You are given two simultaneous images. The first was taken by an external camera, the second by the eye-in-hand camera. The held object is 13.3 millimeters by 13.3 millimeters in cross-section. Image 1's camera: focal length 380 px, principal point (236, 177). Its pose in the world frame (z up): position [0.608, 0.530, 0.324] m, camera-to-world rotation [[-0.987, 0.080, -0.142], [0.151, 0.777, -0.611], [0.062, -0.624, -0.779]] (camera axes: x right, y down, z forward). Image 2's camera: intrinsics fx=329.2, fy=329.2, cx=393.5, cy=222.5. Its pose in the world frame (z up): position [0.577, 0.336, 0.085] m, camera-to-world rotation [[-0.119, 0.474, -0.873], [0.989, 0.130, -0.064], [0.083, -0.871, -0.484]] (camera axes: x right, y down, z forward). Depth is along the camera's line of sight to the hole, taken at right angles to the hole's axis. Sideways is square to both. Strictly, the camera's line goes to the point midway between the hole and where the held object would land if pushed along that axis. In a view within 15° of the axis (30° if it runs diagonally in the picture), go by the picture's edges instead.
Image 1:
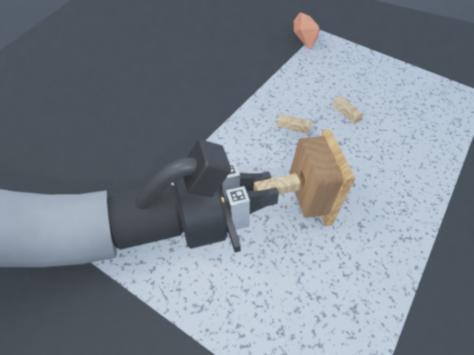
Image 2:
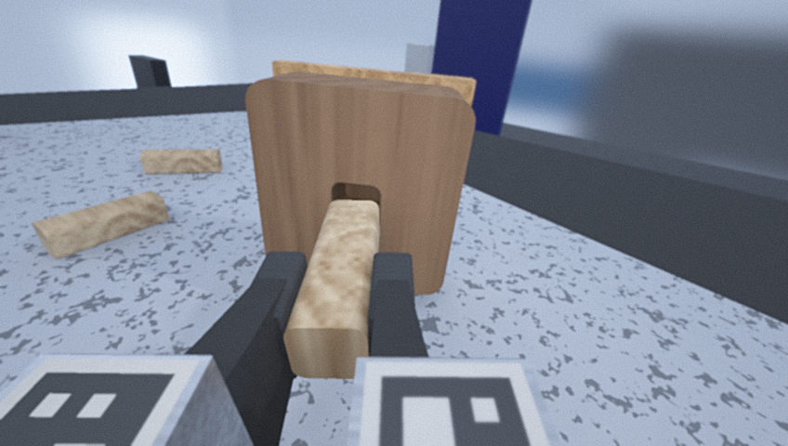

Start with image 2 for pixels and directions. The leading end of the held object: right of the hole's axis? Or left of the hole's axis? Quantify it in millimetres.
1.3 mm right

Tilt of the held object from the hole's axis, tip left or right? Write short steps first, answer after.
Tip at (354, 222)
30 mm back along its center line: (338, 304)
If it were straight, that would be at (327, 296)
The difference has a component of 12.8 px right
At about 5.21 px/mm, that's 12.8 / 5.21 = 2.5 mm
Its rear end leans asin(2.5 / 30) = 5° that way, so its tip points left
Answer: Left

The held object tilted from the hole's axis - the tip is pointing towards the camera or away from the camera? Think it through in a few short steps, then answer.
If it were straight, the held object would be seen about 30° from end-on
It's seen about 33° from end-on
Its rear end leans 33 - 30 = 3° away from the camera, so its tip points towards the camera
Answer: Towards

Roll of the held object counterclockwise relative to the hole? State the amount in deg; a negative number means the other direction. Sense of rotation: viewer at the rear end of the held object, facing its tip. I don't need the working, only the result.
+4

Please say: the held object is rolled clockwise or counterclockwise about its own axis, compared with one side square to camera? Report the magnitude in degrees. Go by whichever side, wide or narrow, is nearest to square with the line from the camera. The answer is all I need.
13° counterclockwise

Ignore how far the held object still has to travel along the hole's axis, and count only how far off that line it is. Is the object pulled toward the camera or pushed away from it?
pushed
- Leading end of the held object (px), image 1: (297, 181)
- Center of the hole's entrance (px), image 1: (301, 179)
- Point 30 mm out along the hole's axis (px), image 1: (271, 183)
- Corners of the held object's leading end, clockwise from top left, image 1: (295, 172), (300, 182), (298, 191), (293, 181)
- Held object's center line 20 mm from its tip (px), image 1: (277, 186)
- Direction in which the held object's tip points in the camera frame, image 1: [0.96, -0.21, 0.17]
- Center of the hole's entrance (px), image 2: (355, 207)
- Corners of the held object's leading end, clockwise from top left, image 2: (327, 200), (378, 200), (379, 242), (332, 241)
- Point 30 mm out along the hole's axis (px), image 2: (329, 273)
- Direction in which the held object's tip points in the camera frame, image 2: [0.01, -0.54, 0.84]
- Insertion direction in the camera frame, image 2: [0.07, -0.48, 0.87]
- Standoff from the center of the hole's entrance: 4.7 mm
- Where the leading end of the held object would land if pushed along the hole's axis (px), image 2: (357, 214)
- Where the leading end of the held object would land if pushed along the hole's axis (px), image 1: (301, 181)
